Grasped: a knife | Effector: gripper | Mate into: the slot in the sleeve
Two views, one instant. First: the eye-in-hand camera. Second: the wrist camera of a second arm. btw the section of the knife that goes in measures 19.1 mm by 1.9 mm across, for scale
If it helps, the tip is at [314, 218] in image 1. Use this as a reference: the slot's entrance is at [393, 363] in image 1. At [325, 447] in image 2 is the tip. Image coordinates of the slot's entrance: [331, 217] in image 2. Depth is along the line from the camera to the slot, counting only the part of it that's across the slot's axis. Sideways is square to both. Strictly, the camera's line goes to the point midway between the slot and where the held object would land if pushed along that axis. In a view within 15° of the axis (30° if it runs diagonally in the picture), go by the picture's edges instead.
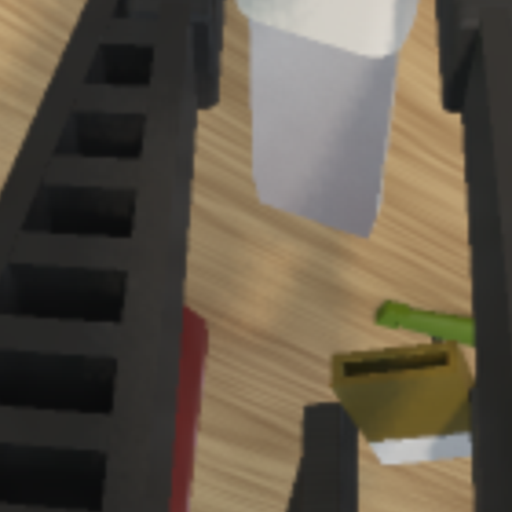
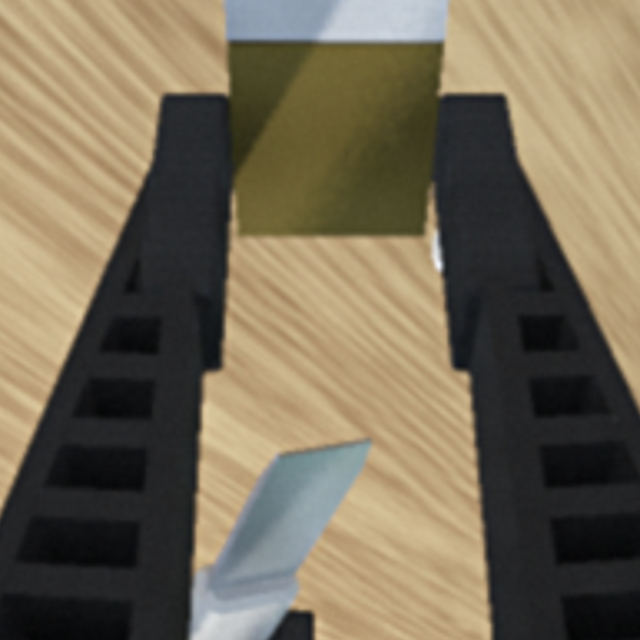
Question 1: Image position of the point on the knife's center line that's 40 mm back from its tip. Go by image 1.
[323, 63]
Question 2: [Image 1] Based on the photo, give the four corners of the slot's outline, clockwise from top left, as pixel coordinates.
[340, 362], [447, 350], [447, 364], [340, 376]
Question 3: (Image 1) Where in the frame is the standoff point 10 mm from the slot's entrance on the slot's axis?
[381, 342]
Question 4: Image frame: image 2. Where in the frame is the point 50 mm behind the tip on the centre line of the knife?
[250, 578]
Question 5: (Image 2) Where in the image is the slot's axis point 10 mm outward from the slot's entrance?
[329, 268]
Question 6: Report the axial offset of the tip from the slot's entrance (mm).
55.9 mm
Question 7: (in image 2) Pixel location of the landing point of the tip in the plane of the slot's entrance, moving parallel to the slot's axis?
[331, 217]
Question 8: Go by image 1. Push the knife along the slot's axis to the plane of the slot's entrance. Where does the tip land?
[393, 363]
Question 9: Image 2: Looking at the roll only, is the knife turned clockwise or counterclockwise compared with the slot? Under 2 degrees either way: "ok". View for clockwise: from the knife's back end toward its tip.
clockwise
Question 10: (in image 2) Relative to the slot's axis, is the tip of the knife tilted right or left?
right
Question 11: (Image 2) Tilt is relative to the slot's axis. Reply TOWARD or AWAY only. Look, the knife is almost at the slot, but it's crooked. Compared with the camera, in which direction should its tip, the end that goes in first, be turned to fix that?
TOWARD
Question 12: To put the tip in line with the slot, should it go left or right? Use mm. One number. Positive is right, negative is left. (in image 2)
-0.1
